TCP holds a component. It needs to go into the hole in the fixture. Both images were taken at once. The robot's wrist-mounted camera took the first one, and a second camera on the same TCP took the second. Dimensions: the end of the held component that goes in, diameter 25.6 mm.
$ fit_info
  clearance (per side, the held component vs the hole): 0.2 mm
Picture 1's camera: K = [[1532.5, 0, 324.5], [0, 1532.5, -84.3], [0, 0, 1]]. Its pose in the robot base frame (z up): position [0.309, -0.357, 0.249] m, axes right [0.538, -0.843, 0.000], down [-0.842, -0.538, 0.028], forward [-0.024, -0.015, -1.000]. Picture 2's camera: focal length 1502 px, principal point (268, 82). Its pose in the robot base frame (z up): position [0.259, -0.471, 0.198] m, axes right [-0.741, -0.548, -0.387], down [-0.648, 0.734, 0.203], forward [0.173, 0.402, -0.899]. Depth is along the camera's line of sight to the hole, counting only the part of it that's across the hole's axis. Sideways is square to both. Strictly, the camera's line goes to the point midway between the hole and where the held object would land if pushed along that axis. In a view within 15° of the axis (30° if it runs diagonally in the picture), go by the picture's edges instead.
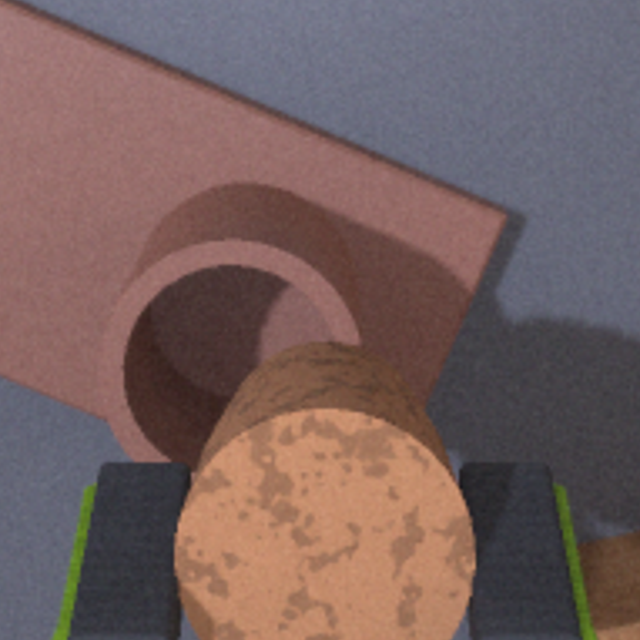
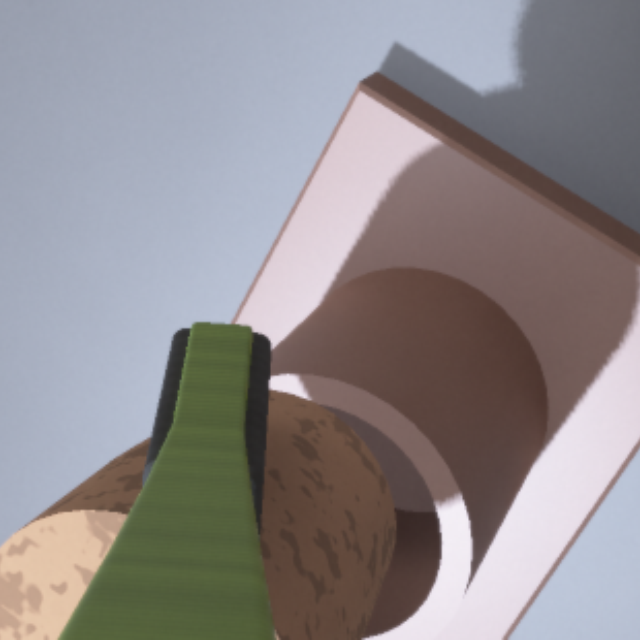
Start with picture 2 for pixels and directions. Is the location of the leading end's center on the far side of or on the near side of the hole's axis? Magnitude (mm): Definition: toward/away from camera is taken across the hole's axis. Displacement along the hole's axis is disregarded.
10.7 mm to the near side
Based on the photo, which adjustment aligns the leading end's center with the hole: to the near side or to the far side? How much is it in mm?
10.7 mm to the far side
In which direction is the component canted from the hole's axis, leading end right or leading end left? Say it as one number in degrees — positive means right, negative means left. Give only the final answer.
0
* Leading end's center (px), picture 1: (324, 440)
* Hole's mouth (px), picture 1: (231, 372)
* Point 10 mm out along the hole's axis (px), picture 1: (225, 401)
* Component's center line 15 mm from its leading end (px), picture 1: (324, 497)
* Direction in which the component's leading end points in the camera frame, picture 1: [0.00, -0.03, 1.00]
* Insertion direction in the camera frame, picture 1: [0.00, -0.03, 1.00]
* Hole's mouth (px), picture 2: (319, 522)
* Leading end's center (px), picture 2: (278, 505)
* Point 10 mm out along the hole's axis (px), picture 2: (281, 571)
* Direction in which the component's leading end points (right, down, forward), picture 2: [0.39, -0.20, 0.90]
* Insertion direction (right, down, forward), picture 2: [0.39, -0.20, 0.90]
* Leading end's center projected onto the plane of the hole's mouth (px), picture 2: (344, 426)
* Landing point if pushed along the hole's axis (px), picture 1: (324, 387)
